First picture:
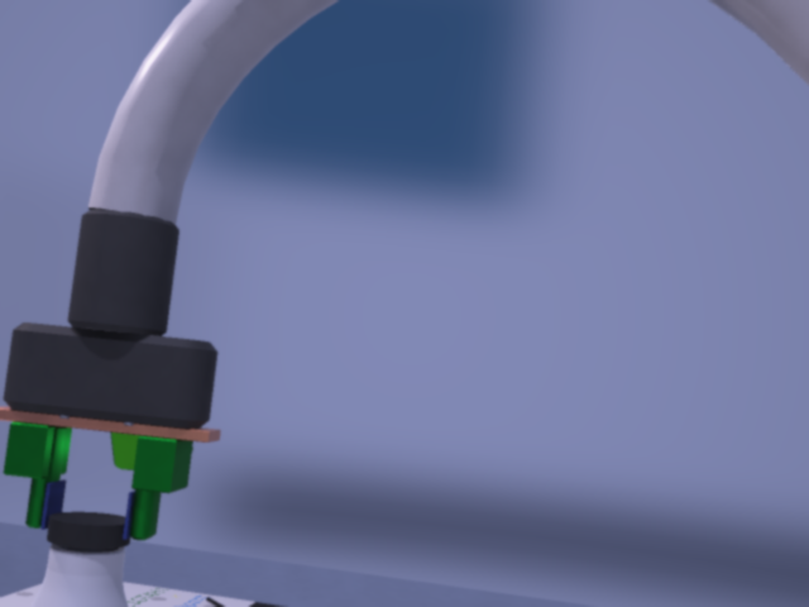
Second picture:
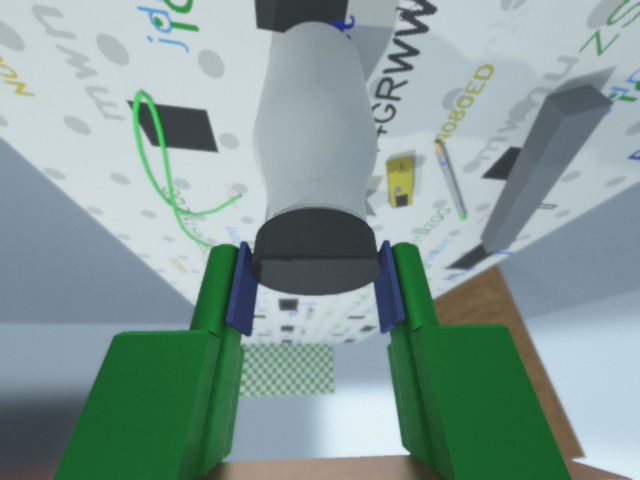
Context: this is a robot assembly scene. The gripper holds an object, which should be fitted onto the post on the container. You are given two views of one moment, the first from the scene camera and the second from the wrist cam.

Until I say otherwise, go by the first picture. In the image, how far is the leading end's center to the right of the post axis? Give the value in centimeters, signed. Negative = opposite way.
-0.02
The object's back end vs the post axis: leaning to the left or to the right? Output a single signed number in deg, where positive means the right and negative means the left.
0
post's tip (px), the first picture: x=88, y=546
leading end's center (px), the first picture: x=88, y=541
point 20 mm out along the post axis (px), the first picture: x=93, y=507
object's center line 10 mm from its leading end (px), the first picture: x=91, y=522
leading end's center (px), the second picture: x=316, y=244
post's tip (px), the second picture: x=316, y=238
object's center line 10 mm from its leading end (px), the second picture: x=316, y=270
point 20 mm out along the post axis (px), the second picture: x=316, y=292
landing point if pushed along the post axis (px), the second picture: x=315, y=238
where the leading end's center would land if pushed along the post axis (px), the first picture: x=88, y=546
